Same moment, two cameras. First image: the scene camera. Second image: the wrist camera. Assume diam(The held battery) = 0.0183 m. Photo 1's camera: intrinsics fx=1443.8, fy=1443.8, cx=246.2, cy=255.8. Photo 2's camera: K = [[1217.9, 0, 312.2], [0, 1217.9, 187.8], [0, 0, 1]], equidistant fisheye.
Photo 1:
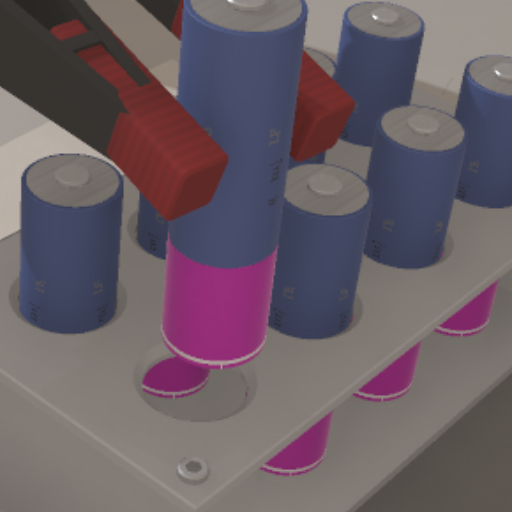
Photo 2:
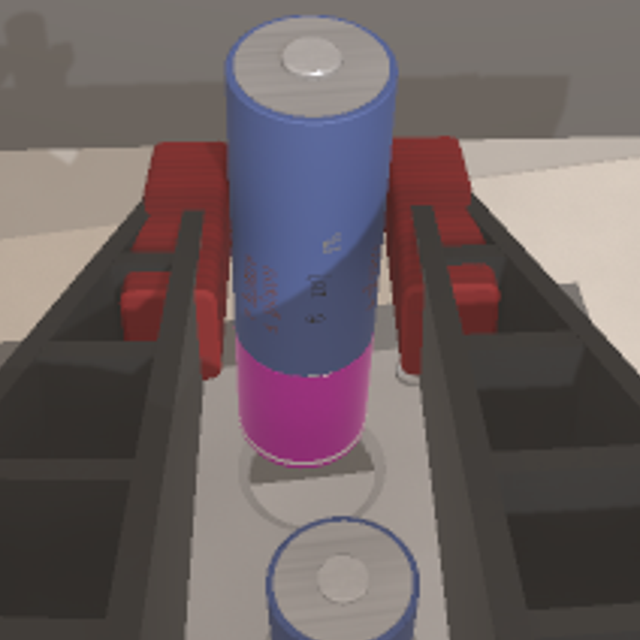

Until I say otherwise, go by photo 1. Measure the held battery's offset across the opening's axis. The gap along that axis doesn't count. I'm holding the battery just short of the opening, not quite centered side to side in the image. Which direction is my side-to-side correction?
Leftward.
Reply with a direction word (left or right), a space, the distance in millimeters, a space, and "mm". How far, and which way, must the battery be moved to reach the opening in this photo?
left 2.3 mm
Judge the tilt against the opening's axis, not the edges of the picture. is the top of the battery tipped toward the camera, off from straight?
yes
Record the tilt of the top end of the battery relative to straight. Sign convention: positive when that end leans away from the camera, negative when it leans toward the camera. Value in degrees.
-2°
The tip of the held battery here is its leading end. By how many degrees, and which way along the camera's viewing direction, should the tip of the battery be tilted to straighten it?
2° toward the camera
